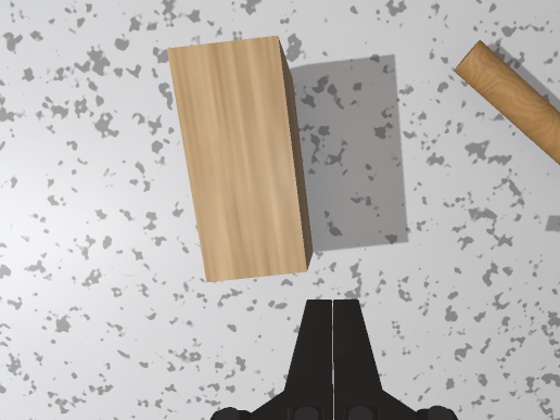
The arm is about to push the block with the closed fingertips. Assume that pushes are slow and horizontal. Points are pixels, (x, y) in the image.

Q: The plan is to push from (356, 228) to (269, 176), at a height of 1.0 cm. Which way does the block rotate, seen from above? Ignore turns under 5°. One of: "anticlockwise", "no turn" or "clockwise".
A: clockwise
